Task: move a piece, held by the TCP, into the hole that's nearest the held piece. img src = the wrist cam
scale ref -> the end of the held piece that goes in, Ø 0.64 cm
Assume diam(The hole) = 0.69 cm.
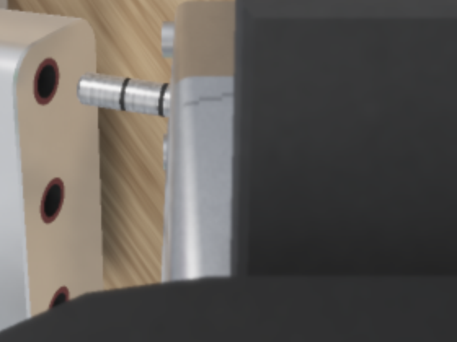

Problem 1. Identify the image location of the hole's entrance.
(46, 81)
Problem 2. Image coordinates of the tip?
(80, 87)
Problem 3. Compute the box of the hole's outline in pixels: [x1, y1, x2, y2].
[36, 64, 55, 98]
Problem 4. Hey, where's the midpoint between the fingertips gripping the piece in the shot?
(250, 102)
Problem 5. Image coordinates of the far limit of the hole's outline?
(55, 82)
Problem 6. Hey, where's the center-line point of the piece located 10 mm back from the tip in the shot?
(129, 94)
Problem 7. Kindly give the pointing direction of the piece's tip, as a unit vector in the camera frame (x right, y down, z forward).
[-0.97, -0.12, 0.22]
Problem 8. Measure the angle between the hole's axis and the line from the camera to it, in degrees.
59°
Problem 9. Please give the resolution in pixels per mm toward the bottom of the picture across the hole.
5.1
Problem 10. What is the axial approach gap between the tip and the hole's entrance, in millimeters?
7.8 mm
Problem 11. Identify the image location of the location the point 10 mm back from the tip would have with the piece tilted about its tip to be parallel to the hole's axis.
(127, 94)
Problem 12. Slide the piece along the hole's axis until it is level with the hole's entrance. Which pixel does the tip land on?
(46, 82)
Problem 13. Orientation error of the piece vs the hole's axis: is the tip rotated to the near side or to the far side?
Near side
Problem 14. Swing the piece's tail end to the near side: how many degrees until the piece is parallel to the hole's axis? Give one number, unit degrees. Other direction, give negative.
8
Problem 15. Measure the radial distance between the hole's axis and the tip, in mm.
0.2 mm
